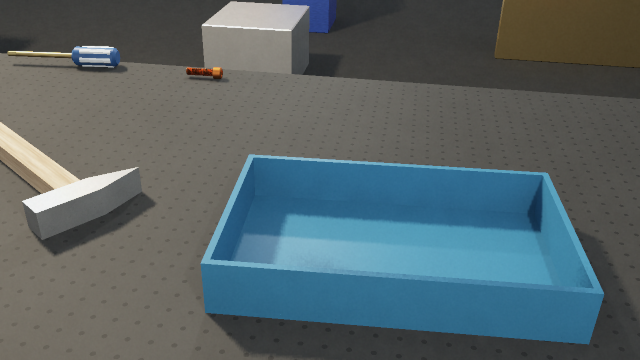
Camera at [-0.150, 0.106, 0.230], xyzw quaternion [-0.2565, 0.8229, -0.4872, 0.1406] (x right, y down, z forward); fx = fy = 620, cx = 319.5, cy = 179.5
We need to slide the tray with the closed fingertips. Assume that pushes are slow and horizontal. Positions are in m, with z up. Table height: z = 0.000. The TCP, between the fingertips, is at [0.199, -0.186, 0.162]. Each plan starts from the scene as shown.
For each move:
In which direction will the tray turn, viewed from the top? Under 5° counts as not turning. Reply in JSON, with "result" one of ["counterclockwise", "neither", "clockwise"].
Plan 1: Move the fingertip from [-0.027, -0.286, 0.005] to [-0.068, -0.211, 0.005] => {"result": "clockwise"}
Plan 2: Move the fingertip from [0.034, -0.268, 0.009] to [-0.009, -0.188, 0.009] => {"result": "neither"}
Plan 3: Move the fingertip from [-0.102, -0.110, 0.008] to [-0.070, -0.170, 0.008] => {"result": "counterclockwise"}
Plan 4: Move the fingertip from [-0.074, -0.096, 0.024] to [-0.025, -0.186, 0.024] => {"result": "counterclockwise"}
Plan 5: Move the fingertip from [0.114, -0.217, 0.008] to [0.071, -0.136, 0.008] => {"result": "counterclockwise"}
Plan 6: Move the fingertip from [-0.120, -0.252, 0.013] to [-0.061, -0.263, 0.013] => {"result": "counterclockwise"}
